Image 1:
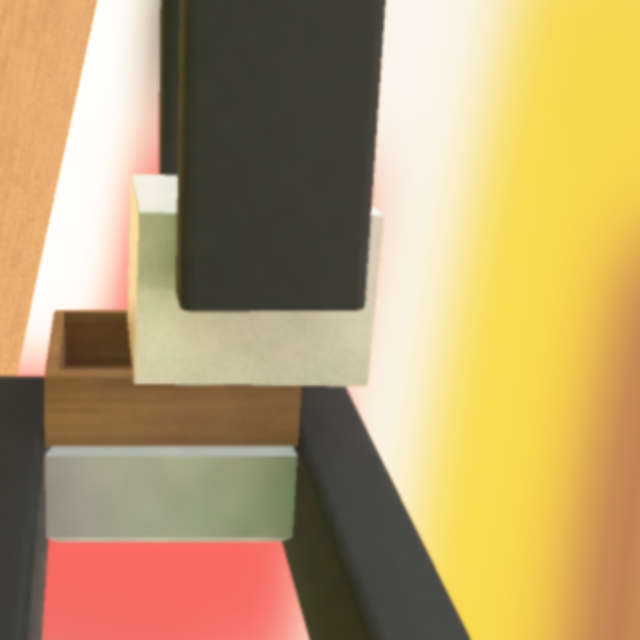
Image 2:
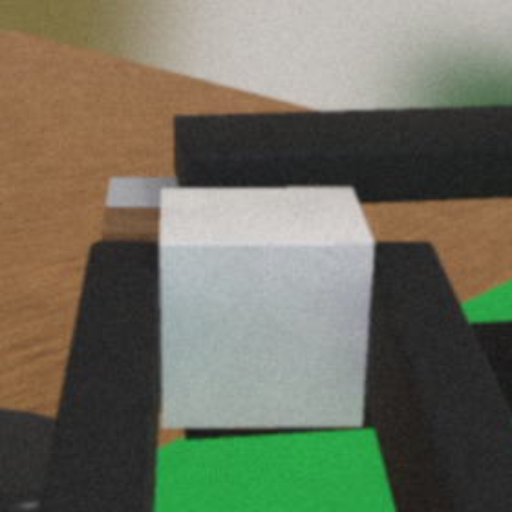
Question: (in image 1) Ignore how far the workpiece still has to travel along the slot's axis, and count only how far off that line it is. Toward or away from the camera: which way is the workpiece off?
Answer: Toward the camera
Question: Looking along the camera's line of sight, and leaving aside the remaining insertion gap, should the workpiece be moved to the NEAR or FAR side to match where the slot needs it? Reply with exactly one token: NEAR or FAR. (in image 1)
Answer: FAR
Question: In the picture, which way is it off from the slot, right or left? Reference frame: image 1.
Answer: right
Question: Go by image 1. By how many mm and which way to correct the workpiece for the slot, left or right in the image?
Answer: 11 mm left
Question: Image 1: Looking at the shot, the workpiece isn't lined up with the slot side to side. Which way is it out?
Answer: Right
